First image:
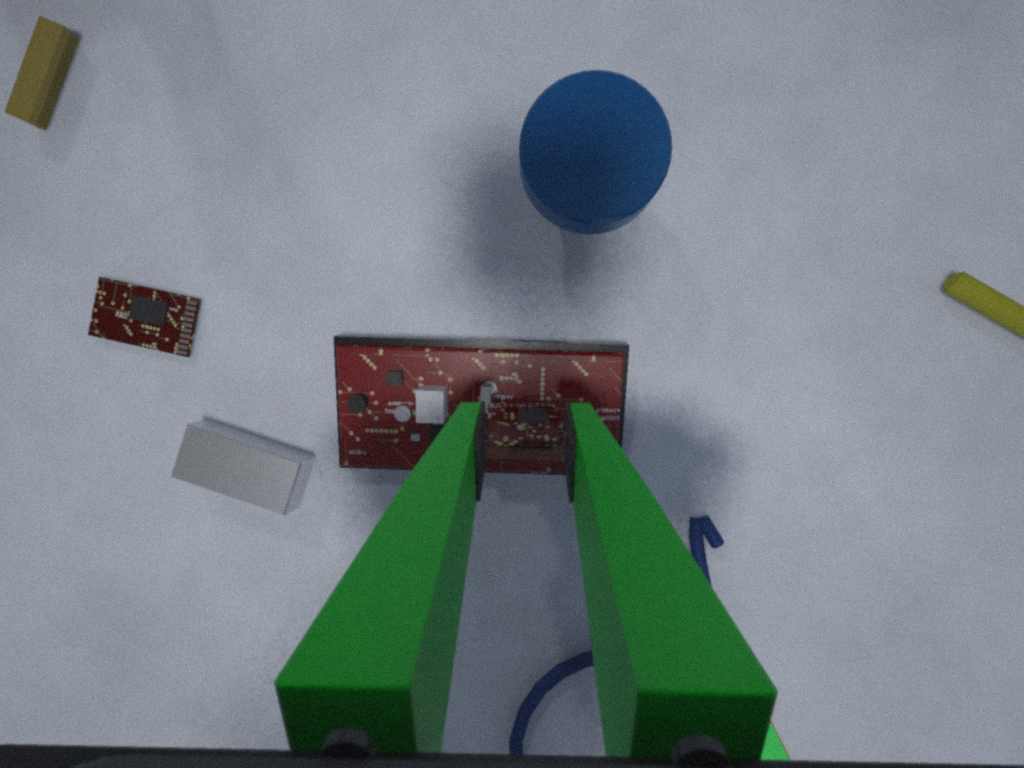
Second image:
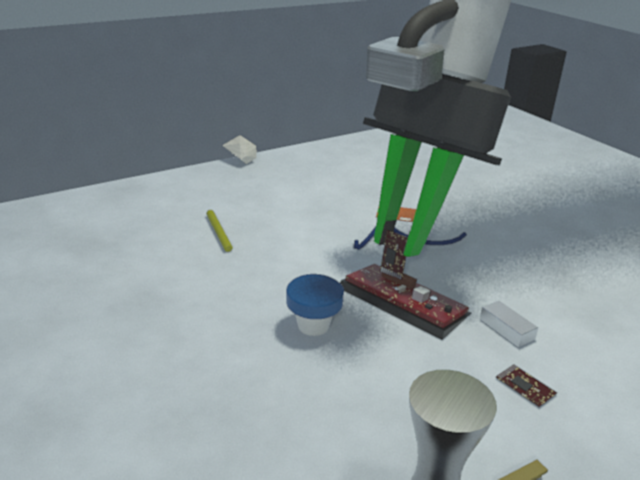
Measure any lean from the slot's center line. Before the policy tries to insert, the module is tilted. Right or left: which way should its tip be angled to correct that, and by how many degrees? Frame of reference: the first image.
Right, 2 degrees
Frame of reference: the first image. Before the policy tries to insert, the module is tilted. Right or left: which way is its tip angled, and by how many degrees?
Left, 2 degrees
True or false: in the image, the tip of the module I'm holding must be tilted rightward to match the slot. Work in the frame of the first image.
True
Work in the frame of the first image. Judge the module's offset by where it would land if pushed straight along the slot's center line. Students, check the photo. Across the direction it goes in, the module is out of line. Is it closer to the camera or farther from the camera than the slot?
Closer
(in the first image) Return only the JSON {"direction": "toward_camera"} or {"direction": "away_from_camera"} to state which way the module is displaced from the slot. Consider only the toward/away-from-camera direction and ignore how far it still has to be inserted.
{"direction": "toward_camera"}
